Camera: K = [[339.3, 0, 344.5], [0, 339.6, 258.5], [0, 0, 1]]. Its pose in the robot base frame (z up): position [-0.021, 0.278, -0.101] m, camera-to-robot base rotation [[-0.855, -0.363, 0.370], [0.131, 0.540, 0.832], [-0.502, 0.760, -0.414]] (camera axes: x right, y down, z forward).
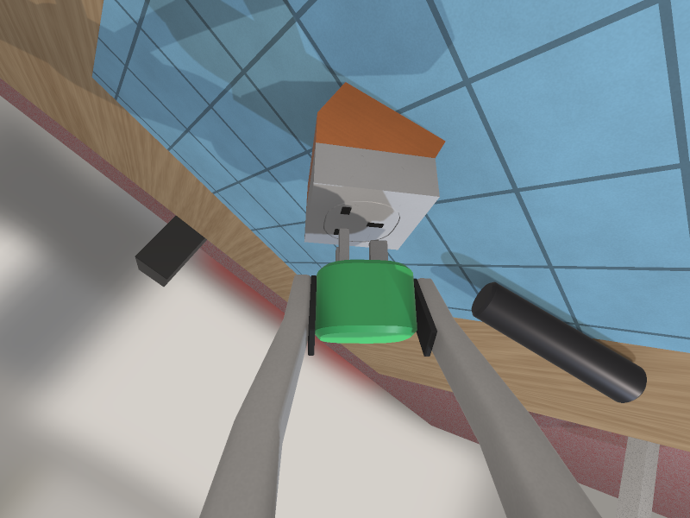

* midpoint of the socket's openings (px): (360, 223)
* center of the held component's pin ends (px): (362, 240)
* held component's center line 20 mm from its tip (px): (362, 282)
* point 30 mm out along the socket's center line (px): (361, 280)
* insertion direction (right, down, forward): [0.01, -0.92, 0.39]
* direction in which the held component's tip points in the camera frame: [0.00, -0.94, 0.34]
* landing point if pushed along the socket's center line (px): (361, 216)
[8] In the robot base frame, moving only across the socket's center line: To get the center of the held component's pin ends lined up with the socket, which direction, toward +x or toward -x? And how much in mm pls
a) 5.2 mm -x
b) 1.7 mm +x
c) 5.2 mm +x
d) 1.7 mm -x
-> b
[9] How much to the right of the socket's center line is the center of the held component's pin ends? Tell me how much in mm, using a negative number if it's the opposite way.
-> +0.6
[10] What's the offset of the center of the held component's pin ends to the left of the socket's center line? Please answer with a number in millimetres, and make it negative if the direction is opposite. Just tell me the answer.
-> -0.6
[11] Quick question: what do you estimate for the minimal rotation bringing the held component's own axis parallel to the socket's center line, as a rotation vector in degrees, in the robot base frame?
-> [3, 0, 1]
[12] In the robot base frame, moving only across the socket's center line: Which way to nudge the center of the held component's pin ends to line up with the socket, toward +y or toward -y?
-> +y
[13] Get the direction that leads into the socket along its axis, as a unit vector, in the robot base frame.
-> [0.47, -0.18, -0.86]
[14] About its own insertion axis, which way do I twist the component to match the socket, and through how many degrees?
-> Clockwise, through 5.1 degrees.
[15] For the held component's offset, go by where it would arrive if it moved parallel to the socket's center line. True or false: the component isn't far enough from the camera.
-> True
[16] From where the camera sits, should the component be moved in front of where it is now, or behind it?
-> behind
